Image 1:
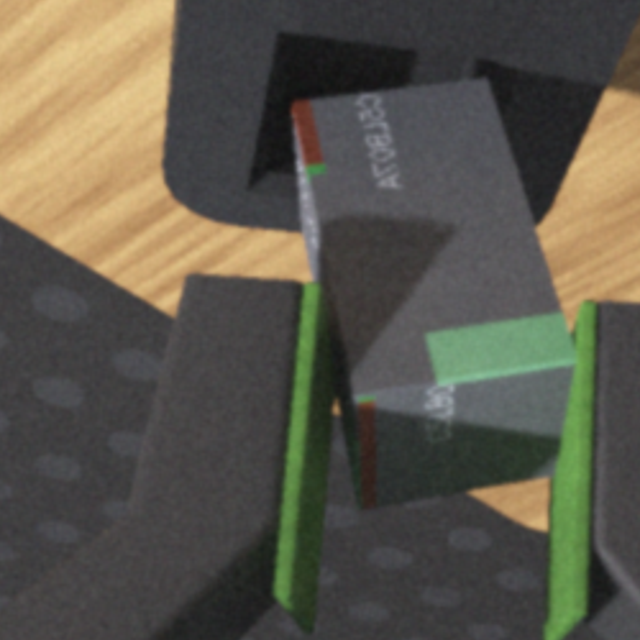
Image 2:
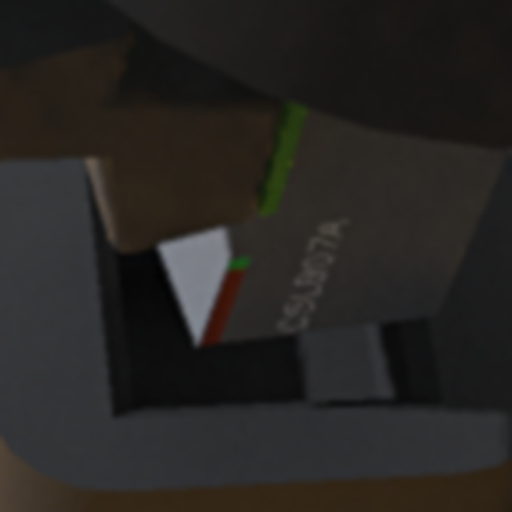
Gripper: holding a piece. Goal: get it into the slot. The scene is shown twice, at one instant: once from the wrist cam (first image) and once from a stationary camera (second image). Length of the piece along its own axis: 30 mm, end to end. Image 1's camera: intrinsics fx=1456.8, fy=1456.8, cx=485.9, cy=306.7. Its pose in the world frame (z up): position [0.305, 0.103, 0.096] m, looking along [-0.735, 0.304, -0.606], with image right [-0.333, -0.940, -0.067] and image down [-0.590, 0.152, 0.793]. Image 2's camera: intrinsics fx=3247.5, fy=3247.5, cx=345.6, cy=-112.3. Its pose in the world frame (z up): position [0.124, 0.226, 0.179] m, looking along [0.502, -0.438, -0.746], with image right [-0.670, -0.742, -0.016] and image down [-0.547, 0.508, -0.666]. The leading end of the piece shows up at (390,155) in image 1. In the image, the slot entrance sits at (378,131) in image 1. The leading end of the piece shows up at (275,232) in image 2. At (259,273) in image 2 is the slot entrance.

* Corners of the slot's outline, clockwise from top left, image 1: (294,46), (500,74), (452,205), (265,184)
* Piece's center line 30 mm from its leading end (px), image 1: (463,436)
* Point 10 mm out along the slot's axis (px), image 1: (381,217)
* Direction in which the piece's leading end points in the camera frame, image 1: [-0.23, -0.78, 0.58]
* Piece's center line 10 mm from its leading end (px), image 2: (314,129)
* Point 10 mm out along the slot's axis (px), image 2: (276,180)
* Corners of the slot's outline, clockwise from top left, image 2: (109,169), (375,159), (415,383), (135,396)
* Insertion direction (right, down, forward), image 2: [-0.12, 0.68, 0.73]
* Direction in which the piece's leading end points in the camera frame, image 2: [-0.26, 0.71, 0.65]
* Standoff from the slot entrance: 3.5 mm
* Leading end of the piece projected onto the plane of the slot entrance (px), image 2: (270,263)
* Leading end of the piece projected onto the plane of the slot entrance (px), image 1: (389,126)

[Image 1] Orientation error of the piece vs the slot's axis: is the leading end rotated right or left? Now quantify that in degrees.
Left, 9 degrees

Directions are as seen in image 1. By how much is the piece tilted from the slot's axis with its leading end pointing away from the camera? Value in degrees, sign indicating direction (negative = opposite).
2

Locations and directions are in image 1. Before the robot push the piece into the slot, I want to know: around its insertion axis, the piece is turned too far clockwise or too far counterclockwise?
Too far counterclockwise

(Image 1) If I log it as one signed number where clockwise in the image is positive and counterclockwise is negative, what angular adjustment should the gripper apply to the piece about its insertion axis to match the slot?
11°

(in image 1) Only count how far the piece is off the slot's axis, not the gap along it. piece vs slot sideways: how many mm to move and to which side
1.0 mm, left

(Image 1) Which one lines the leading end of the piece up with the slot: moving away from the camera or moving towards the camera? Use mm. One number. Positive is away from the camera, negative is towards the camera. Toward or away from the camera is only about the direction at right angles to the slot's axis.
0.6

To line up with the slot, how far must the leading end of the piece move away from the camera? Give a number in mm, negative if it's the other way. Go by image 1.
0.6

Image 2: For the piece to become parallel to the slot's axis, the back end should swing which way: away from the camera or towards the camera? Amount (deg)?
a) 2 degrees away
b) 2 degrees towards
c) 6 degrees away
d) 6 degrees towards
d

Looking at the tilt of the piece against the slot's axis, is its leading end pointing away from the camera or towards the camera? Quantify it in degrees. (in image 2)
Towards, 6 degrees
